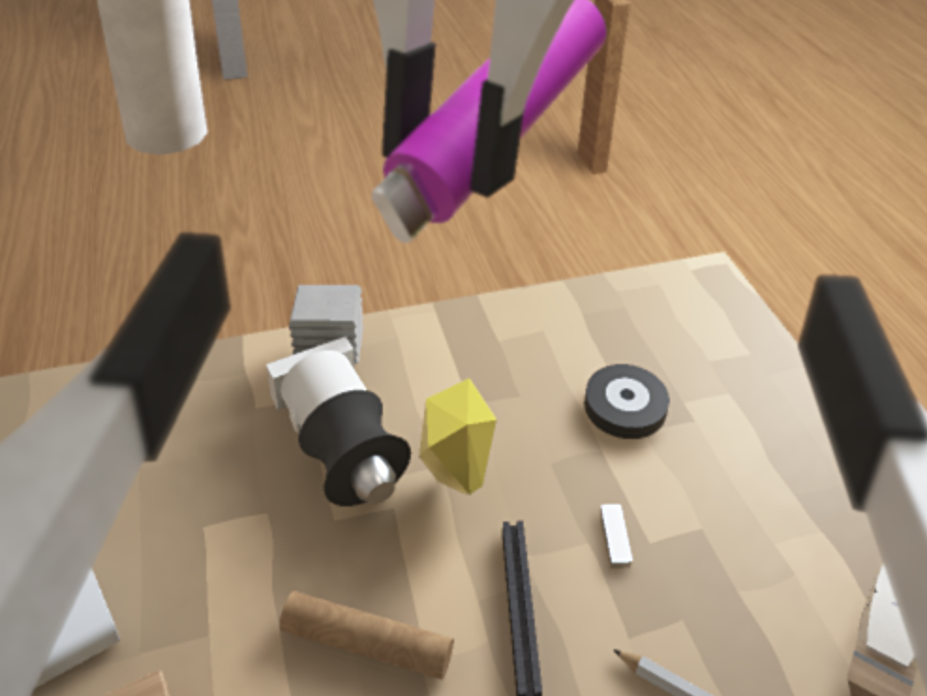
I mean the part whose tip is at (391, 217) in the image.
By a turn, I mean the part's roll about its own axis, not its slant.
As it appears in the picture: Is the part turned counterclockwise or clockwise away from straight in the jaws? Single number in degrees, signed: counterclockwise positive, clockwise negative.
25.1
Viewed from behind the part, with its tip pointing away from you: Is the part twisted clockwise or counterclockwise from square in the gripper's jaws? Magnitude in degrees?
25.1° clockwise
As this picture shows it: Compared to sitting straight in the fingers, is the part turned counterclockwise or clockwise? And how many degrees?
25.1° counterclockwise
